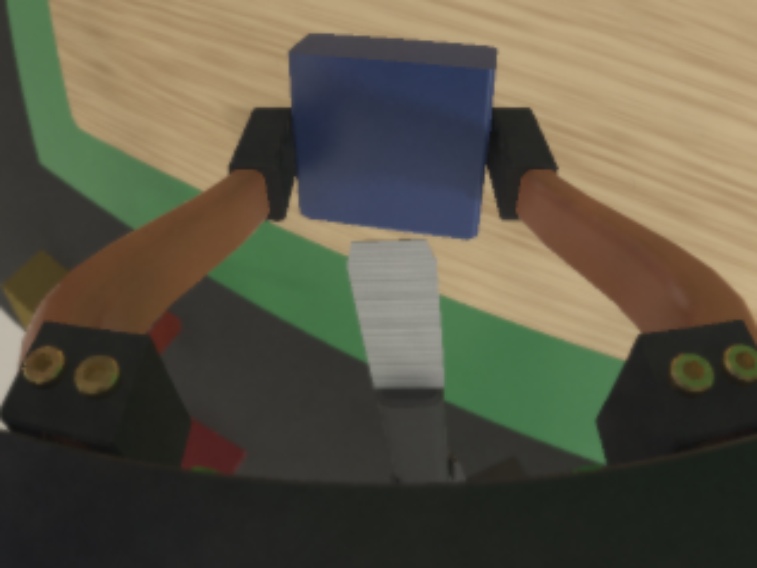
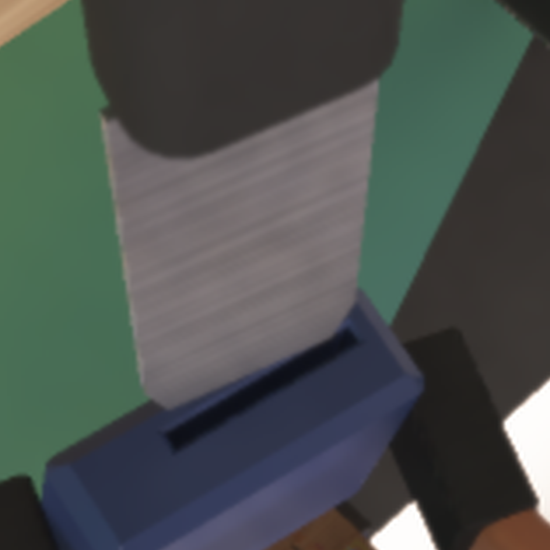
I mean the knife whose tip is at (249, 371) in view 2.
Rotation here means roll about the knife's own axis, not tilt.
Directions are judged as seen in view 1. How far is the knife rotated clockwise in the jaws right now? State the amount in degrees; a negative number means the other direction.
25
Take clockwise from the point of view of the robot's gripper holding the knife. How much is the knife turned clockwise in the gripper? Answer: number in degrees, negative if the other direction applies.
-25
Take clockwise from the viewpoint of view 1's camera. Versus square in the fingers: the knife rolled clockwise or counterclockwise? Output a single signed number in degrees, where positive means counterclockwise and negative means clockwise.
-25
